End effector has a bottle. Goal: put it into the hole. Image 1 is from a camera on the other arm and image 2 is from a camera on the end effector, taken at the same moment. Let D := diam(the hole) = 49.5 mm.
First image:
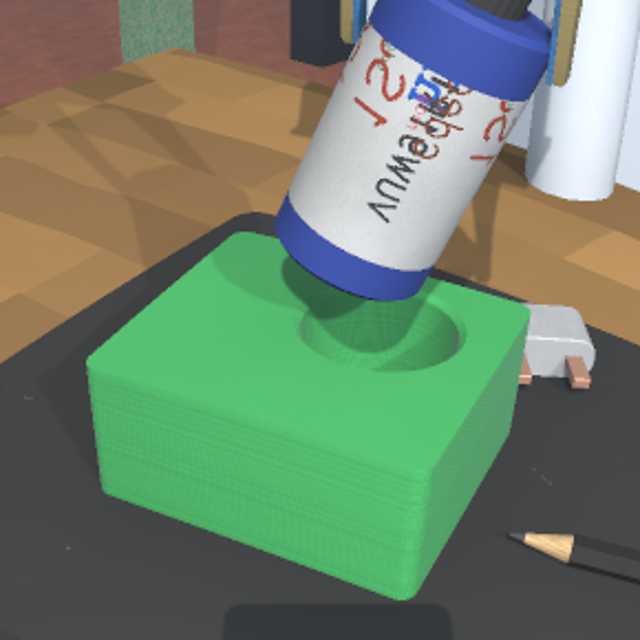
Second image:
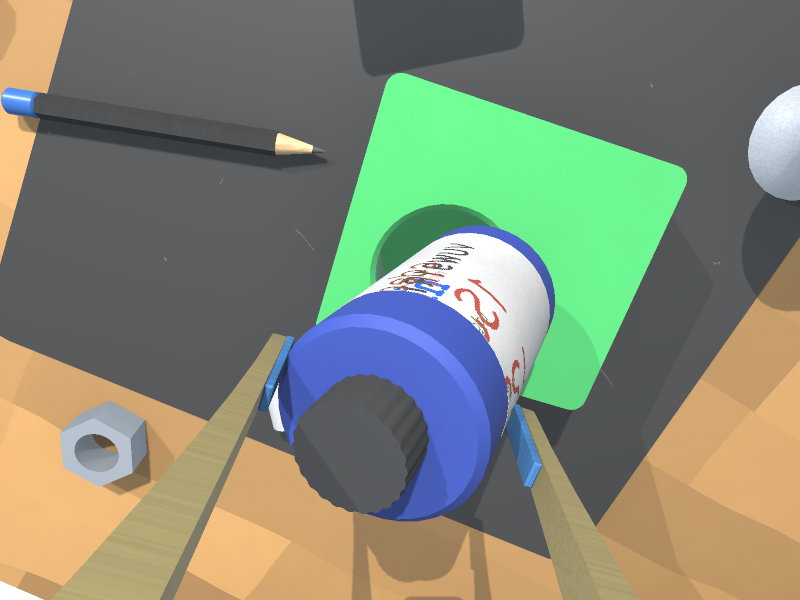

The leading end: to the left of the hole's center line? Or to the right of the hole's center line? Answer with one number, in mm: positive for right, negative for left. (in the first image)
-11.4
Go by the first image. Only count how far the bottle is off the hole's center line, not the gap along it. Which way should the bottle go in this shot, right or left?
It should go right.
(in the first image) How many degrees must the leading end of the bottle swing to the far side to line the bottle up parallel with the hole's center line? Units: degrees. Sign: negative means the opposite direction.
-1
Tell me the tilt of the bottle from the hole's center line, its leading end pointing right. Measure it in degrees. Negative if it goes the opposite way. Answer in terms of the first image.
-21
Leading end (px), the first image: (346, 255)
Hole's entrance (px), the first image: (380, 323)
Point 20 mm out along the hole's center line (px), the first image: (384, 267)
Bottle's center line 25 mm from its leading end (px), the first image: (381, 187)
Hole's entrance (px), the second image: (443, 277)
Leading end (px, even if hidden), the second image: (482, 295)
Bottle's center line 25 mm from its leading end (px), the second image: (460, 321)
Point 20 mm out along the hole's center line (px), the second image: (446, 294)
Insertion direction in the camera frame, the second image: [0.00, -0.33, 0.94]
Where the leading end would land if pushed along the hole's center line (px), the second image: (474, 275)
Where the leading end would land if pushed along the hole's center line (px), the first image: (343, 321)
